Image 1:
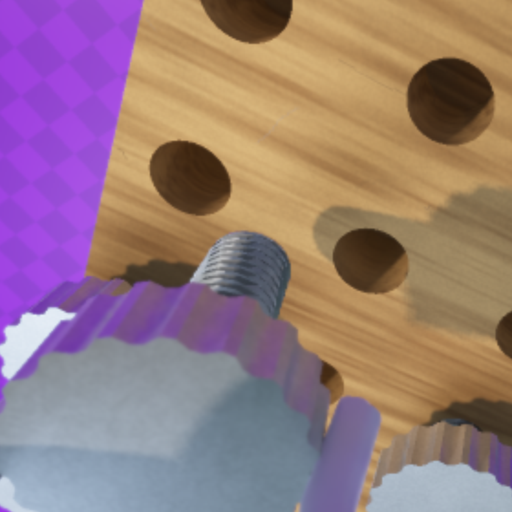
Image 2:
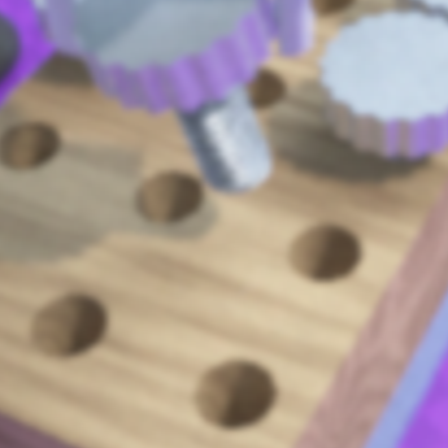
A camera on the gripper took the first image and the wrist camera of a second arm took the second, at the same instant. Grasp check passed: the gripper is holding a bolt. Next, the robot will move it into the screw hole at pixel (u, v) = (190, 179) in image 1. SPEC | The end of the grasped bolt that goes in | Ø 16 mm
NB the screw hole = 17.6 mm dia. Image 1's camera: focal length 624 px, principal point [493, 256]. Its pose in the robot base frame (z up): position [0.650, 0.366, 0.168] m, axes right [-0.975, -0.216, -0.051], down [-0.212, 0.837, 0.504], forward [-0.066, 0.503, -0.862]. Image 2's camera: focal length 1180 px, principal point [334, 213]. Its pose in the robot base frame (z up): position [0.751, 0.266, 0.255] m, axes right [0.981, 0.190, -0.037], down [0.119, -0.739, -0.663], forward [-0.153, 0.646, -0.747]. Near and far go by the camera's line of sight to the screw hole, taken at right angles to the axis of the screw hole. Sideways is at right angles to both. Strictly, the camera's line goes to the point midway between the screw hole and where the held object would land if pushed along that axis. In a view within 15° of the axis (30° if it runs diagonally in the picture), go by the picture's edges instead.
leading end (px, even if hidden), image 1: [250, 264]
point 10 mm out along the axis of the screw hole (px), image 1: [167, 198]
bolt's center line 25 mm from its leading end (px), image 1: [216, 340]
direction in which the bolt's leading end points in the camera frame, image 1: [-0.12, -0.47, 0.87]
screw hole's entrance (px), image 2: [325, 252]
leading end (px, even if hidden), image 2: [237, 169]
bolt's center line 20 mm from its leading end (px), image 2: [211, 107]
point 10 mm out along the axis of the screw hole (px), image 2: [323, 224]
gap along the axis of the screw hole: 18.9 mm
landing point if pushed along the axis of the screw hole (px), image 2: [245, 224]
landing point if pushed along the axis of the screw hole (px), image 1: [283, 220]

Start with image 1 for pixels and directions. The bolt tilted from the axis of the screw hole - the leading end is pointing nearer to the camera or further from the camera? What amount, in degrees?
further, 8°

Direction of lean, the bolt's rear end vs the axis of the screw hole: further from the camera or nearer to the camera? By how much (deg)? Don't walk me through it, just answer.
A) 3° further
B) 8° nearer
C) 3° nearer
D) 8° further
B

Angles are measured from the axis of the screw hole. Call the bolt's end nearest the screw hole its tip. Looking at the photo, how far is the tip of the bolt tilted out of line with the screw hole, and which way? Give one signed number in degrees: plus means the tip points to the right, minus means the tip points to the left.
-5°

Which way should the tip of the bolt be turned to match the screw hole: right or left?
Right

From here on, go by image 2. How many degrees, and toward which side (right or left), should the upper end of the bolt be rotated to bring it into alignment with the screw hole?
10° to the right

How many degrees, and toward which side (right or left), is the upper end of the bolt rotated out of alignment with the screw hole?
10° to the left
